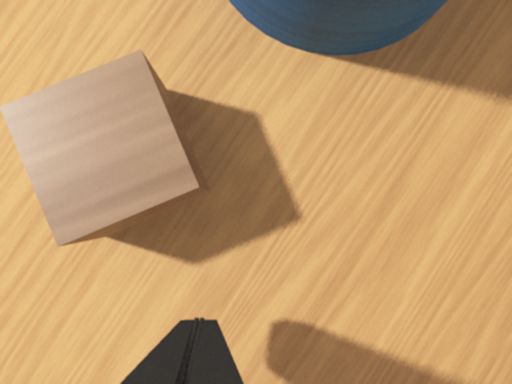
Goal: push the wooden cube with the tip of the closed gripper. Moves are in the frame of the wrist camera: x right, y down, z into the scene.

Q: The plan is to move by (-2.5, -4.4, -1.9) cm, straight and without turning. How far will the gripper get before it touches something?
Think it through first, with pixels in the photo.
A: Path of the gripper's tip: (199, 345) to (49, 145)
Height above the table: 2.5 cm to 4.5 cm
Nothing is in the way.
Answer: All the way

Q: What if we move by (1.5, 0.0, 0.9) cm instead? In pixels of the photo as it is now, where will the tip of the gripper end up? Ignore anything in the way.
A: (264, 332)

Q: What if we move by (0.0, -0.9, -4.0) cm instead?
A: (163, 382)

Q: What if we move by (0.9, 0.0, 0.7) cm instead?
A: (238, 335)
